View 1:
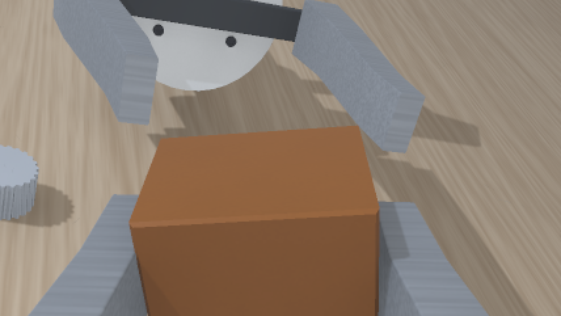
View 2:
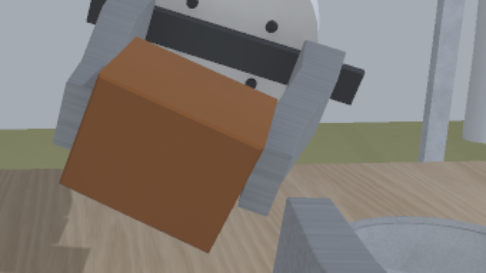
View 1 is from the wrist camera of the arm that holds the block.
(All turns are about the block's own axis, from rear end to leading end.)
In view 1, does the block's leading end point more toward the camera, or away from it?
Away

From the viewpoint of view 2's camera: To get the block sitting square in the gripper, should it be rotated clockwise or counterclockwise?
Counterclockwise
